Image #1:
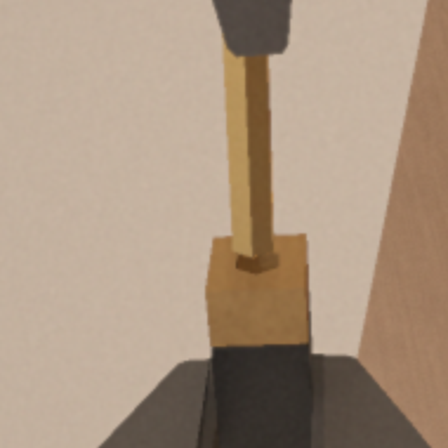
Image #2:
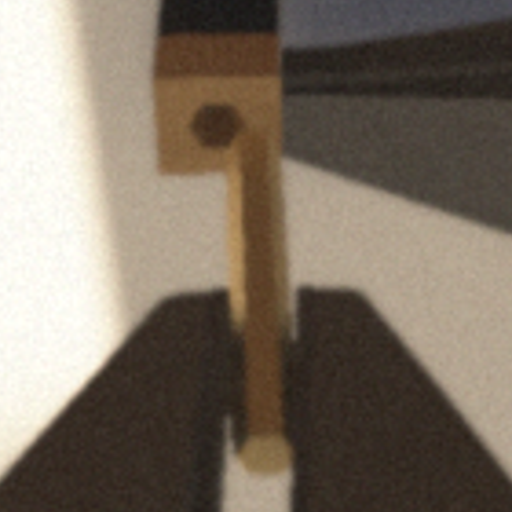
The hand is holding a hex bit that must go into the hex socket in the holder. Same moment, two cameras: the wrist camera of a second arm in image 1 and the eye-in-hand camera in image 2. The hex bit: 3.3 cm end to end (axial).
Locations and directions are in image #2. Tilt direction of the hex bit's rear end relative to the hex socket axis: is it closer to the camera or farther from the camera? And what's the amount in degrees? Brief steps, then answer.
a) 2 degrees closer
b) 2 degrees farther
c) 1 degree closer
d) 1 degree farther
Tip at (253, 150)
30 mm back along its center line: (265, 427)
If it were straight, that would be at (248, 439)
The difference has a component of 12.6 px closer to the camera
At about 12.36 px/mm, that's 12.6 / 12.36 = 1.0 mm
Its rear end leans asin(1.0 / 30) = 2° that way, so its tip points farther from the camera
Final answer: a

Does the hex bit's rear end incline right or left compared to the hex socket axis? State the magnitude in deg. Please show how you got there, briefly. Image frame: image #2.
Tip at (253, 150)
30 mm back along its center line: (265, 427)
If it were straight, that would be at (248, 439)
The difference has a component of 16.0 px right
At about 16.75 px/mm, that's 16.0 / 16.75 = 1.0 mm
Its rear end leans asin(1.0 / 30) = 2° that way, so its tip points left
Final answer: 2 degrees right

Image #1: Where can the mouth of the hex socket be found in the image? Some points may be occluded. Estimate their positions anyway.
(257, 261)

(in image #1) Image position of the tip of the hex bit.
(253, 246)

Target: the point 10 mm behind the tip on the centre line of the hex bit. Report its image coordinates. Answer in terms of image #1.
(249, 145)

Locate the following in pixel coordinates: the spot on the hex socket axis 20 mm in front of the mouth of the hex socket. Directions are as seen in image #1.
(242, 54)

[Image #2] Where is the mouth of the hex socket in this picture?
(217, 126)

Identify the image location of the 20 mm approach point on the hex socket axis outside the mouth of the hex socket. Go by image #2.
(210, 299)

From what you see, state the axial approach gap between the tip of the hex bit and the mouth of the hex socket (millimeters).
3.1

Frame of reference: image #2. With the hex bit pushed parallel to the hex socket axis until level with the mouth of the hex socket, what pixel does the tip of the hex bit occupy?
(253, 126)

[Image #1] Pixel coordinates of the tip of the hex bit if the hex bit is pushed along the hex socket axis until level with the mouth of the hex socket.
(255, 277)
